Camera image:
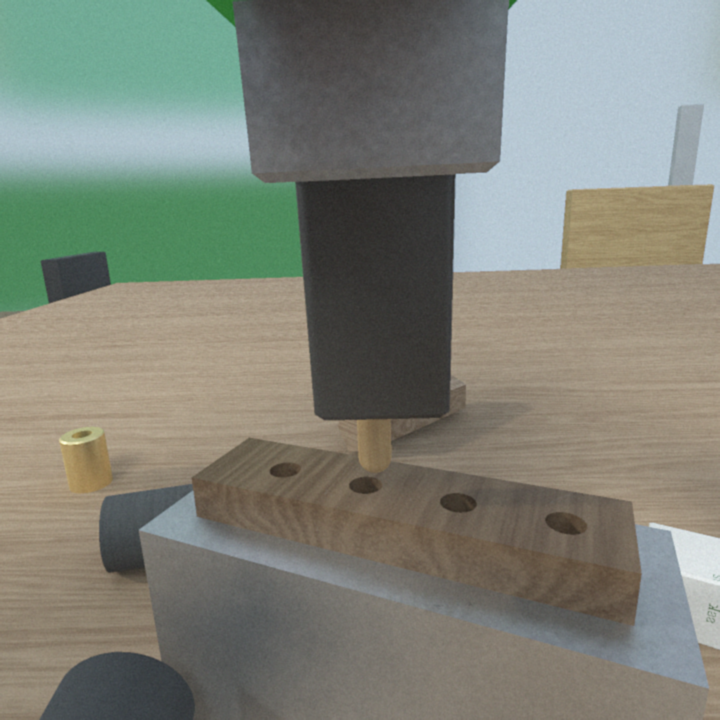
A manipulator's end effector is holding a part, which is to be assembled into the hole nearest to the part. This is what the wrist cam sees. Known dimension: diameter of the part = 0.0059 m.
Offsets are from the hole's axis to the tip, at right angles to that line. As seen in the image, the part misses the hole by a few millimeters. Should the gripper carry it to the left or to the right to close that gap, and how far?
To the left, 1.9 mm
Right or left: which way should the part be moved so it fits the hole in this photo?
left
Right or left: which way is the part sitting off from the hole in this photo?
right
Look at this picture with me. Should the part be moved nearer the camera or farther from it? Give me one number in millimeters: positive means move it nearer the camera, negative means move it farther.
-5.8 mm
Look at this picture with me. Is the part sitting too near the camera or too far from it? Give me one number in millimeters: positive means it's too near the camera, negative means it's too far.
+5.8 mm
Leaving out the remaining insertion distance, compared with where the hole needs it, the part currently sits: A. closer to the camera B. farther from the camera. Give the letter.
A
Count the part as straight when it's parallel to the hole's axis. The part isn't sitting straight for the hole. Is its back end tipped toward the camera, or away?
Toward
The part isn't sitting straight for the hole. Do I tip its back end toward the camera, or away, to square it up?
Away
